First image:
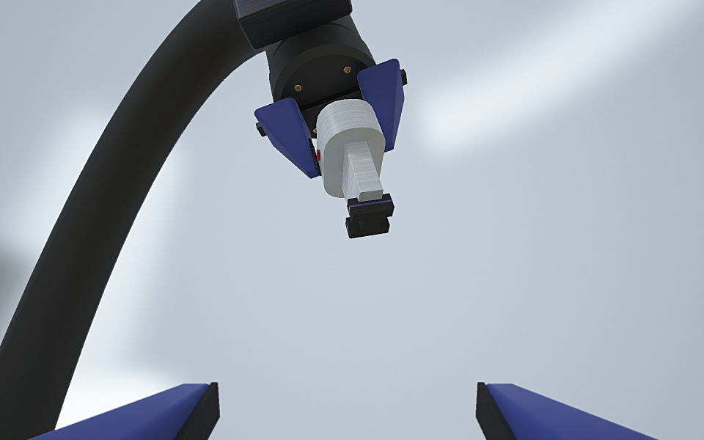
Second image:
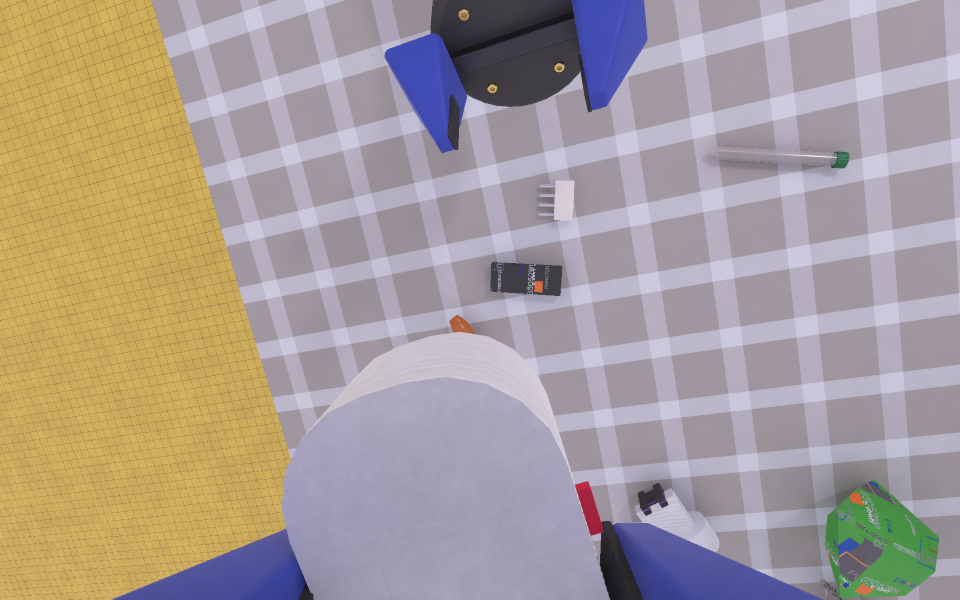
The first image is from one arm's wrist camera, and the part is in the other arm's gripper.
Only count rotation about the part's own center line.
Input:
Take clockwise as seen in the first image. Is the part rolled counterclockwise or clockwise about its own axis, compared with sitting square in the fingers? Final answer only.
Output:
Clockwise

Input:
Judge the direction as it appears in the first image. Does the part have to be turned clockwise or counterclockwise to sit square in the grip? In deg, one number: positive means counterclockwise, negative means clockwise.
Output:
18
